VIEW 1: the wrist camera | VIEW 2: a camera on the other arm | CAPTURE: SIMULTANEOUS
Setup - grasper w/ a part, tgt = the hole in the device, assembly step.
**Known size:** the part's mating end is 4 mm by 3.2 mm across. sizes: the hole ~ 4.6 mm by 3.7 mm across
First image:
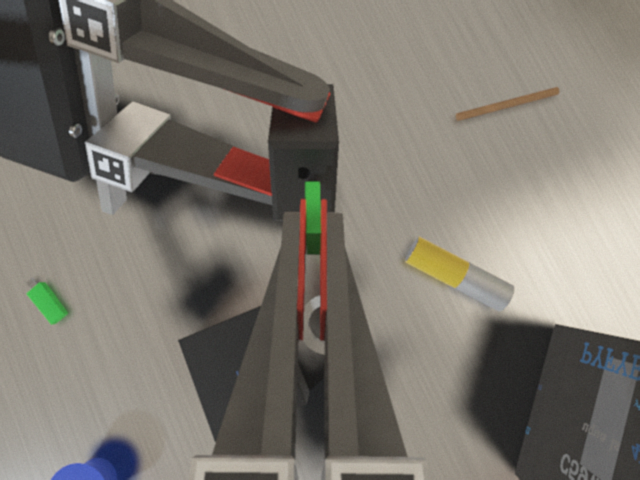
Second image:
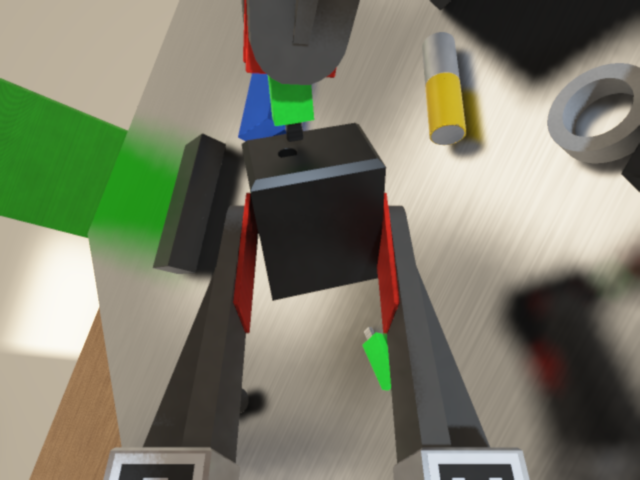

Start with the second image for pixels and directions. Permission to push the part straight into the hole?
Not yet. Move the part 2.1 mm left and 3.1 mm towards the camera. Then guide it straight in.
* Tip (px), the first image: [312, 183]
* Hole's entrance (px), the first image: [302, 173]
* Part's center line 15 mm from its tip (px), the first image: [313, 216]
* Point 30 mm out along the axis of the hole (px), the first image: [302, 243]
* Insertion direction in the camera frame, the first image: [-0.02, -0.69, 0.72]
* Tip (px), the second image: [295, 138]
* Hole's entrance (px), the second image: [287, 153]
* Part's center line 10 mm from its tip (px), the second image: [291, 98]
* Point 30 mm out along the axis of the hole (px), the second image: [271, 15]
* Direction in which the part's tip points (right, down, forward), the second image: [0.05, 0.74, 0.67]
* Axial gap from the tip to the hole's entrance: 1.8 mm
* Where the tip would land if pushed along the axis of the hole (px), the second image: [295, 145]
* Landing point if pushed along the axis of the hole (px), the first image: [312, 180]
